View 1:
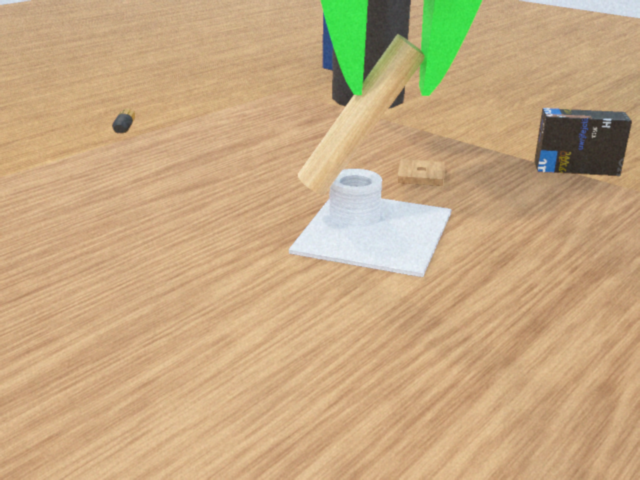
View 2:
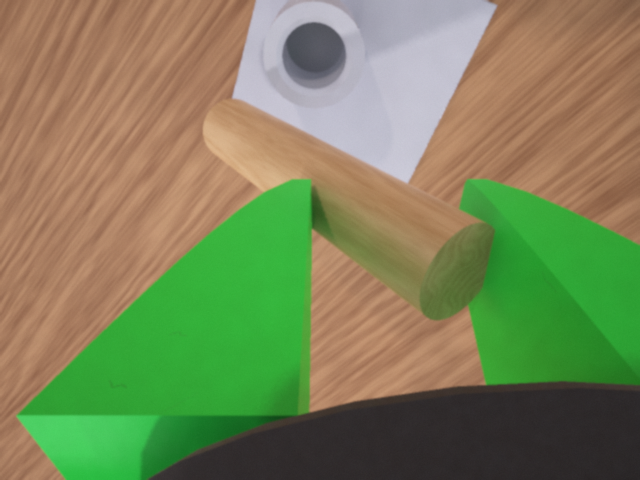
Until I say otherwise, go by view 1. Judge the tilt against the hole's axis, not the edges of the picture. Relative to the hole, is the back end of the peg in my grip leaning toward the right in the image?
Yes

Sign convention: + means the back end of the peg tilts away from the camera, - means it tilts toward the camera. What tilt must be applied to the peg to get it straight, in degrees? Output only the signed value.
-3.6

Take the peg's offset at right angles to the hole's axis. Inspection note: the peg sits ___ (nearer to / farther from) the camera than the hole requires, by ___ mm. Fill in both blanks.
Nearer to, 22.2 mm

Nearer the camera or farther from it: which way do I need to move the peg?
Farther from it.

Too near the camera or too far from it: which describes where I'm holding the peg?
Too near the camera.

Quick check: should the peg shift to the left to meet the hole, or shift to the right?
It should shift to the right.

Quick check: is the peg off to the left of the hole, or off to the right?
It's off to the left.

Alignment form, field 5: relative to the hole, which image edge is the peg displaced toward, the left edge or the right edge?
Left edge
